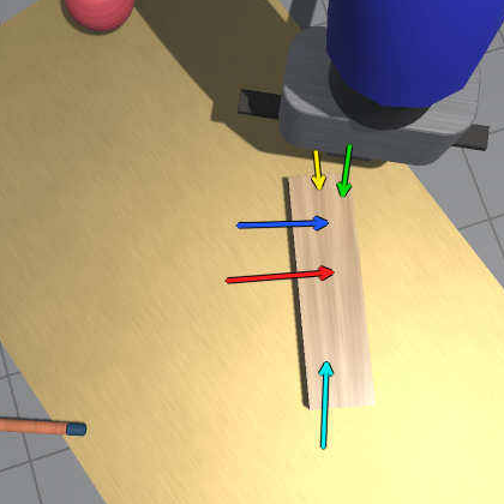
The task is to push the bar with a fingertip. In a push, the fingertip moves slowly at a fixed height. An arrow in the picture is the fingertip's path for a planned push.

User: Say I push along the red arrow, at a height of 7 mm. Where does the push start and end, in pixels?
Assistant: From [228, 280] to [330, 272]

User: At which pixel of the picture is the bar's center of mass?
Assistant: [329, 288]

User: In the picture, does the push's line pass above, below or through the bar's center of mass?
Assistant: Above it

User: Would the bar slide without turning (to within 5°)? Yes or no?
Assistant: No
